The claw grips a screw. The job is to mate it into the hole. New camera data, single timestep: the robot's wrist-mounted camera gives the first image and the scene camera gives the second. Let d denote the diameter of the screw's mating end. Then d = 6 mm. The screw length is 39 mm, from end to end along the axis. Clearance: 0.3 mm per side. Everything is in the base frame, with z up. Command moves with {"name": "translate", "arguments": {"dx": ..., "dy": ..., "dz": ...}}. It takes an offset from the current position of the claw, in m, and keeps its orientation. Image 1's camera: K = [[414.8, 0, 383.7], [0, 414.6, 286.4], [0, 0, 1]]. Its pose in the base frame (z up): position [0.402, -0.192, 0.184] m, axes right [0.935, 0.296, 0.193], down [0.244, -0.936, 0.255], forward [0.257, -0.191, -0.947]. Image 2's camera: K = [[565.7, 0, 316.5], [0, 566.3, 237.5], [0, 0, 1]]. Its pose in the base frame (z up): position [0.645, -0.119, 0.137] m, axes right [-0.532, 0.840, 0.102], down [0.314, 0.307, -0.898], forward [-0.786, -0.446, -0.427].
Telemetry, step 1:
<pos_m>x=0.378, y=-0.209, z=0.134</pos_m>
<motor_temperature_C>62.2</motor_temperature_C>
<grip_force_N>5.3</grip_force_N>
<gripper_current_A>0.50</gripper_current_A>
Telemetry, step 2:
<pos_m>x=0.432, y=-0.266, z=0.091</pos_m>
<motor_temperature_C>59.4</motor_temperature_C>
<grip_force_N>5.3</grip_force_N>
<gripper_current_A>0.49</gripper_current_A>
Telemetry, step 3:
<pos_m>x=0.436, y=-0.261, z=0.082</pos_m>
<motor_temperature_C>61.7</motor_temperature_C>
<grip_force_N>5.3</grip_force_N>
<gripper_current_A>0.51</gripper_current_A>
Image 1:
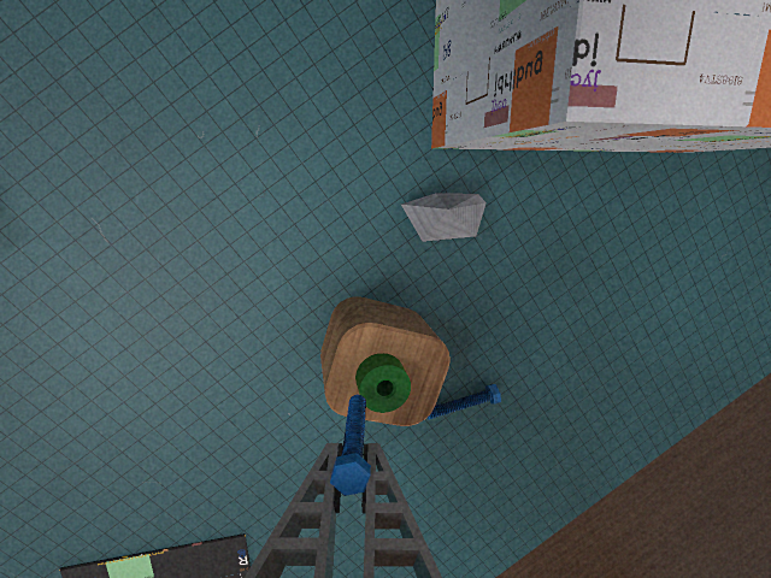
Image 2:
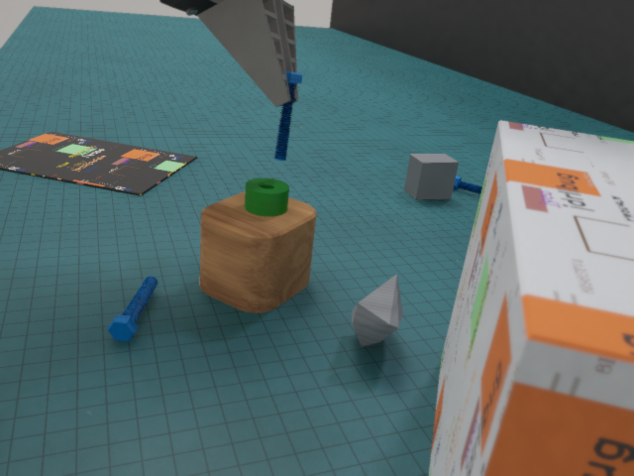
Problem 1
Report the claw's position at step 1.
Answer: x=0.378, y=-0.209, z=0.134
